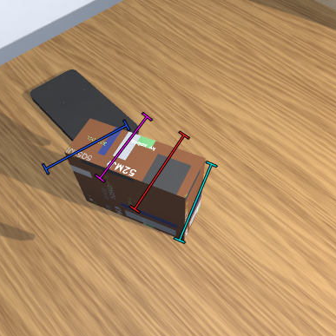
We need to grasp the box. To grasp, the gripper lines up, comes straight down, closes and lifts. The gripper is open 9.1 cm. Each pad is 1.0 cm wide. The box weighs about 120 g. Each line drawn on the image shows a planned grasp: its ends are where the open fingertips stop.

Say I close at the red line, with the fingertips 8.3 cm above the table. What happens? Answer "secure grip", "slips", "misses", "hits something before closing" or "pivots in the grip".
secure grip
